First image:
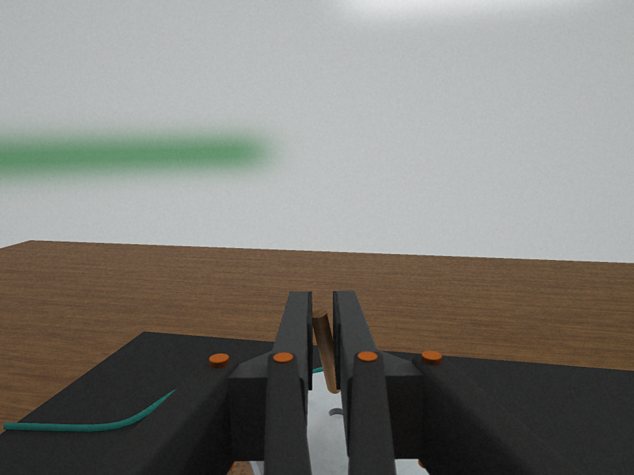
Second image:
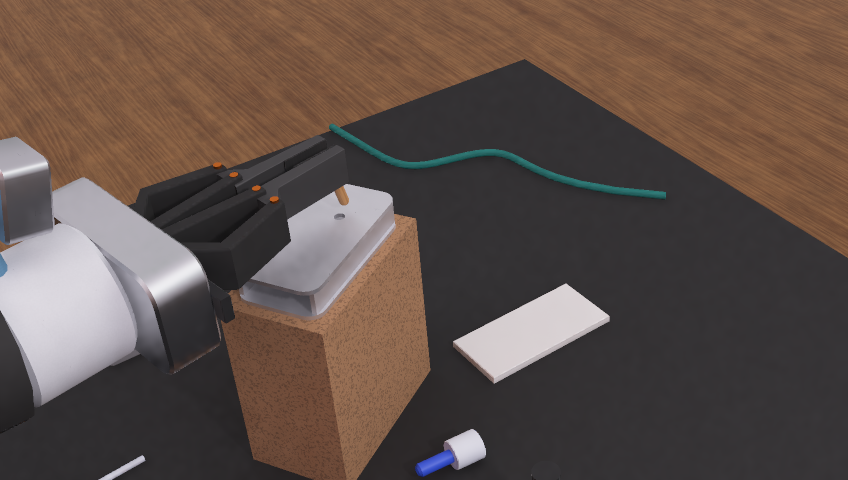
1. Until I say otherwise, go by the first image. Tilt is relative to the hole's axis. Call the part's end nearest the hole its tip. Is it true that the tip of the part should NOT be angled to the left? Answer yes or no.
no
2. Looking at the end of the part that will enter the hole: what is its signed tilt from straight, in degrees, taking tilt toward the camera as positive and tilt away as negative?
-10°
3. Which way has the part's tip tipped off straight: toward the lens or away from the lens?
Away from the lens, by 10°.
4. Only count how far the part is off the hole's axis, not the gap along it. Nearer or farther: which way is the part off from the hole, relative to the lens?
Farther
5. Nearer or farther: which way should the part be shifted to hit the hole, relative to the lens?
Nearer
